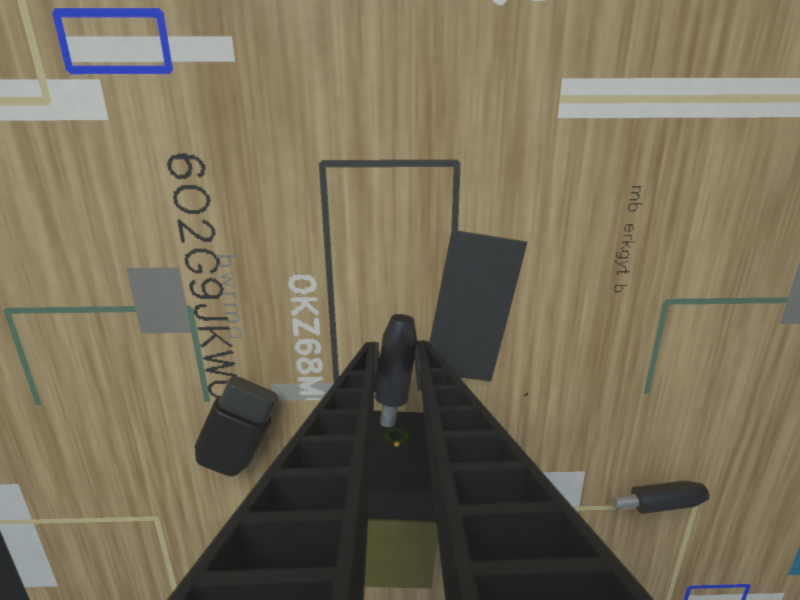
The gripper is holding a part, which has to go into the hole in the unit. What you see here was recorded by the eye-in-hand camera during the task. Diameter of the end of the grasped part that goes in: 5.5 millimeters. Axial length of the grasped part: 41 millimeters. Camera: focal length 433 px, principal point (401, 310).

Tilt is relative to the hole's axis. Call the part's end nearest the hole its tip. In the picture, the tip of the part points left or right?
left

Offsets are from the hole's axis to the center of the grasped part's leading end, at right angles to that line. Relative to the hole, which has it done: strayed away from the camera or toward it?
toward

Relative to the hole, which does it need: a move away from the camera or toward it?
away

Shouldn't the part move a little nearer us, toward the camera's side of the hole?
No

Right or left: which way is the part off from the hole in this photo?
It's off to the left.

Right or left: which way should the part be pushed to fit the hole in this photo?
It should be pushed to the right.
